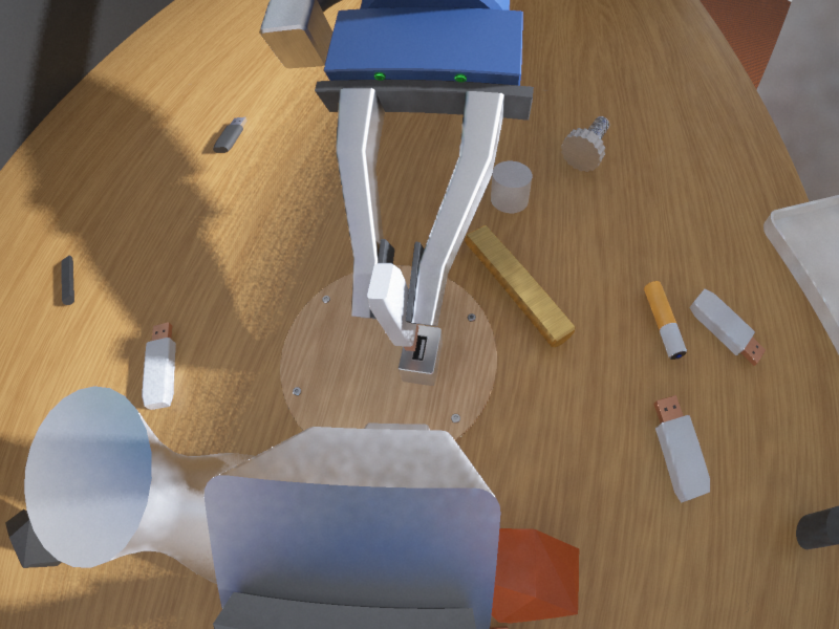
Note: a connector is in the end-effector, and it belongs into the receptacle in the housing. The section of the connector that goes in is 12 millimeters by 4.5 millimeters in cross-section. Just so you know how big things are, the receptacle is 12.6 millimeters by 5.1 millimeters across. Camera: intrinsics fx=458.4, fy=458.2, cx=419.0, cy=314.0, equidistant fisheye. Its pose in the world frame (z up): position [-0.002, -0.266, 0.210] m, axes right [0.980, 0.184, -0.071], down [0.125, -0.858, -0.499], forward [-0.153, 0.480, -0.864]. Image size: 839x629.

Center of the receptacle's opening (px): (419, 347)
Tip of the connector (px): (412, 338)
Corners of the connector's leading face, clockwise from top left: (409, 326), (419, 326), (415, 351), (405, 350)
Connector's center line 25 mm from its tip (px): (398, 314)
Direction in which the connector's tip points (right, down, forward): [0.20, 0.44, 0.87]
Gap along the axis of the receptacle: 8 mm
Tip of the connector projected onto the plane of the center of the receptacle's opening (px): (413, 346)
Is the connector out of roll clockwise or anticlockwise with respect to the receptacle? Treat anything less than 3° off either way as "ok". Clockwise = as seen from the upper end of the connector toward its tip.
ok
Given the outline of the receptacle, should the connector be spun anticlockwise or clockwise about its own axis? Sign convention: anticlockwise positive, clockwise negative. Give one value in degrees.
-1
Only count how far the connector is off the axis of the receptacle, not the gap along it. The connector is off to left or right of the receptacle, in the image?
Left
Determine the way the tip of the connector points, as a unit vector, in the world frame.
[0.12, 0.08, -0.99]
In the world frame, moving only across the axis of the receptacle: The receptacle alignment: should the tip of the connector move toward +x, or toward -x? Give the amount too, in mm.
+x, 3 mm
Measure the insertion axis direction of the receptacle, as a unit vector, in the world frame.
[0.00, 0.00, -1.00]
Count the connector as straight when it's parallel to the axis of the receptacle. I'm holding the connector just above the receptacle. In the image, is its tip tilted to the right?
Yes
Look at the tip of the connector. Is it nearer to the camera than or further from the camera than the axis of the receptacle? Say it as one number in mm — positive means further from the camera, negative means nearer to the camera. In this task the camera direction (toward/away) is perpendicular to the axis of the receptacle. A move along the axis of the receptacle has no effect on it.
1
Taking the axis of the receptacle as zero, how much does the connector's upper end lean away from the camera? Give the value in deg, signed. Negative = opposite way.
-2
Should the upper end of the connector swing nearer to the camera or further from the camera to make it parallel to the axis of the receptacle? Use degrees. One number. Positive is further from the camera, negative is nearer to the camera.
2
